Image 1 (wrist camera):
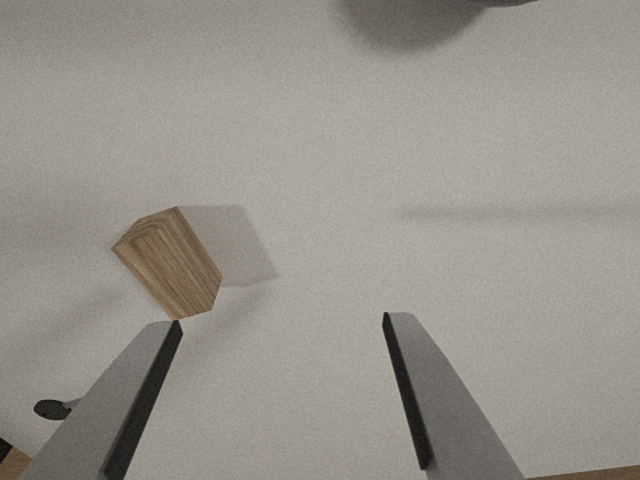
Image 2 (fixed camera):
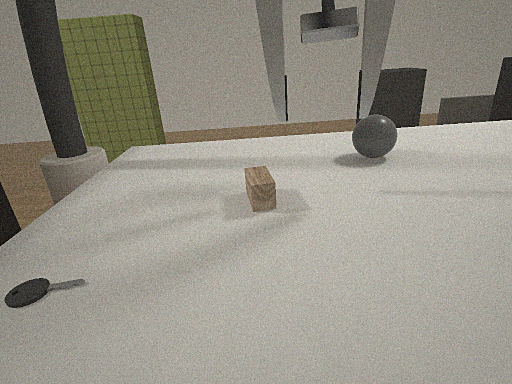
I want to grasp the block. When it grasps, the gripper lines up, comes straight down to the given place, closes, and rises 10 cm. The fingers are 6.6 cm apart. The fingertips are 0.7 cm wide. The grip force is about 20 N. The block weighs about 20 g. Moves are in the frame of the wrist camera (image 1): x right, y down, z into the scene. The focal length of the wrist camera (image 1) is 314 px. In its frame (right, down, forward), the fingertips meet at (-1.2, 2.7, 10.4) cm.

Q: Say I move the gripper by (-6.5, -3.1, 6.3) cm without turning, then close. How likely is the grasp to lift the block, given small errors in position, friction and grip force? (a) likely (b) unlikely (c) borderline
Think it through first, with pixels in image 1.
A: Open fingertips: (109, 235) and (236, 231)
Their height above the table: 0.5 cm
Way in: clear.
The fingers overlap it by 2.3 cm from their tips.
Width at the pads: 2.5 cm
Once gripped, the pads press on it about 10° from head-on.
Weight: about 20 g
Center of mass: (174, 264), 1.5 cm horizontally from the middle of where it's gripped
The pads can hold that.
Answer: a

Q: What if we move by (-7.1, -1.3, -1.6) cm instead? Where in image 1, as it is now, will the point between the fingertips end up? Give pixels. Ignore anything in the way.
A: (23, 292)

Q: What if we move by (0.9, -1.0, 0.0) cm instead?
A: (310, 292)

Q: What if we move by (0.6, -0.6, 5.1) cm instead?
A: (306, 283)

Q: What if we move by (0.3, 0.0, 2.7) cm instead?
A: (297, 305)
